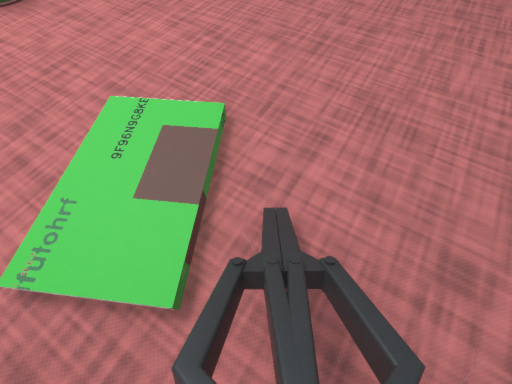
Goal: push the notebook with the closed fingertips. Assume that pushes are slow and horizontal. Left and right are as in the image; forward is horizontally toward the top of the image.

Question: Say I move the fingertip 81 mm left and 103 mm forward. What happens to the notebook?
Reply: It slides, and turns counterclockwise by about 25° (seen from above).

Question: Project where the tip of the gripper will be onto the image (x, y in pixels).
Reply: [176, 106]

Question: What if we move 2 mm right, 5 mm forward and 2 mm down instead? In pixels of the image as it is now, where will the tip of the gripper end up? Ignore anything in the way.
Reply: [278, 209]

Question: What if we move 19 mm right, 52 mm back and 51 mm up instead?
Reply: [341, 285]

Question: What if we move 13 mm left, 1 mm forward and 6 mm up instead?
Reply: [254, 209]

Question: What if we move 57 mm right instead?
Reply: [364, 213]
